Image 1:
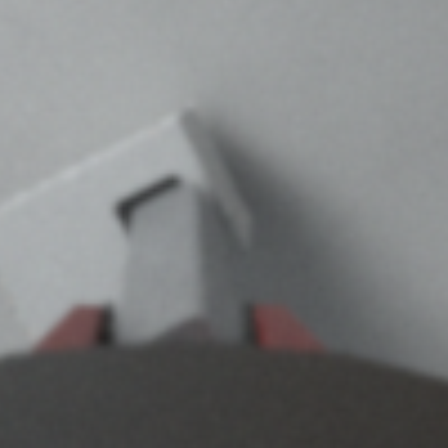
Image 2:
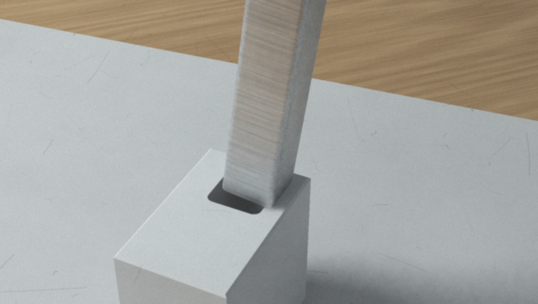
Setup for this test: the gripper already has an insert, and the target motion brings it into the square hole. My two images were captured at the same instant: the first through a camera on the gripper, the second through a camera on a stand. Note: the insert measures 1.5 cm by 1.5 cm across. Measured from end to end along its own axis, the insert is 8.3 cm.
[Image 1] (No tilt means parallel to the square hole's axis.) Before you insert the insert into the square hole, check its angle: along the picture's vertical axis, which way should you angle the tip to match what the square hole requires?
Down
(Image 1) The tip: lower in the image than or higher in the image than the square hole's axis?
lower
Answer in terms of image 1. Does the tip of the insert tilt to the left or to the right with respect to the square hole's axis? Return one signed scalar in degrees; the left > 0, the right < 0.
4
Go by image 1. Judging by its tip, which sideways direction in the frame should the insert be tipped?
Right
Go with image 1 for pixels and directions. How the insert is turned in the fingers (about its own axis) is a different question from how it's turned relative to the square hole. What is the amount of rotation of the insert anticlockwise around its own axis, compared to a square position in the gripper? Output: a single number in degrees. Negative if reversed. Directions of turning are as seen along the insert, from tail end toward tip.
28
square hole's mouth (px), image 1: (161, 221)
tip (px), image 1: (179, 225)
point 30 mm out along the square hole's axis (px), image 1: (146, 246)
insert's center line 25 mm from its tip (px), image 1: (179, 260)
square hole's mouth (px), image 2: (244, 190)
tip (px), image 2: (257, 183)
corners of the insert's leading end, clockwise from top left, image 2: (245, 158), (294, 177), (271, 209), (219, 188)
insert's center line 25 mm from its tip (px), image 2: (269, 108)
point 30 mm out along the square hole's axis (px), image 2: (242, 96)
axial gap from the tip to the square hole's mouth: 1.1 mm
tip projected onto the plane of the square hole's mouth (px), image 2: (257, 186)
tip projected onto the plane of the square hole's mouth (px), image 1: (179, 224)
